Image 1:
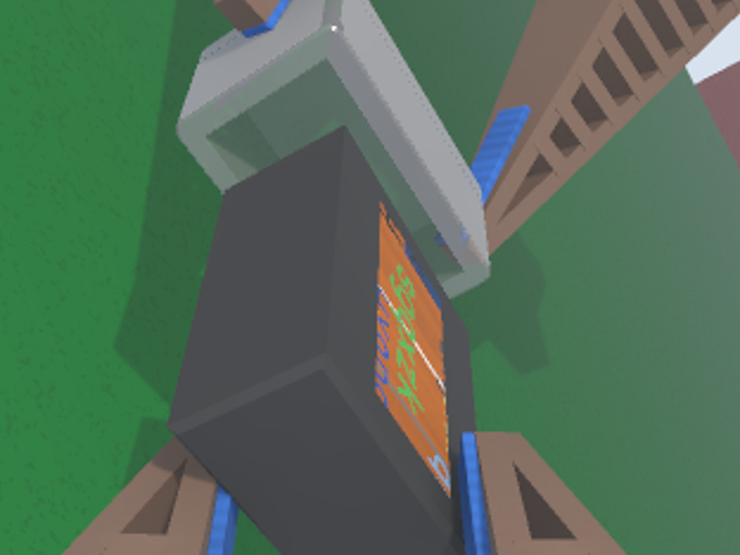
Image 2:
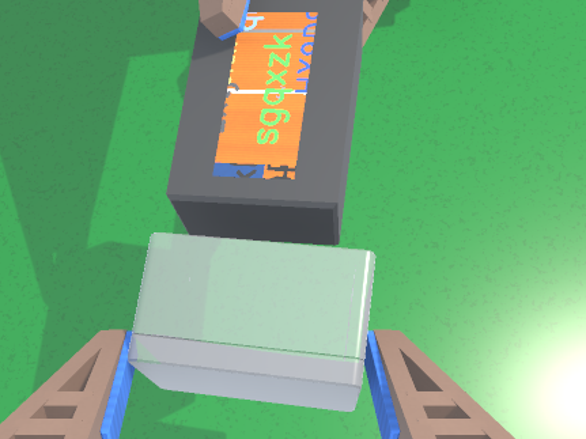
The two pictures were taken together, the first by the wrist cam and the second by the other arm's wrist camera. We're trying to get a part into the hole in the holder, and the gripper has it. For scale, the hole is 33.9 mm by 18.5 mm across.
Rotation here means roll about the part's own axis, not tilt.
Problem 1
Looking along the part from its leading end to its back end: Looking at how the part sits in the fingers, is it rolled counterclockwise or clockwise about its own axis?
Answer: Clockwise
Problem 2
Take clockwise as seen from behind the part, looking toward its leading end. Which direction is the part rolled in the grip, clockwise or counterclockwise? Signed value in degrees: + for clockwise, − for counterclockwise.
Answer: -31
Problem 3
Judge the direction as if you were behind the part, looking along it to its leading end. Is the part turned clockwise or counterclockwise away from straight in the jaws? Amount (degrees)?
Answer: 31° counterclockwise
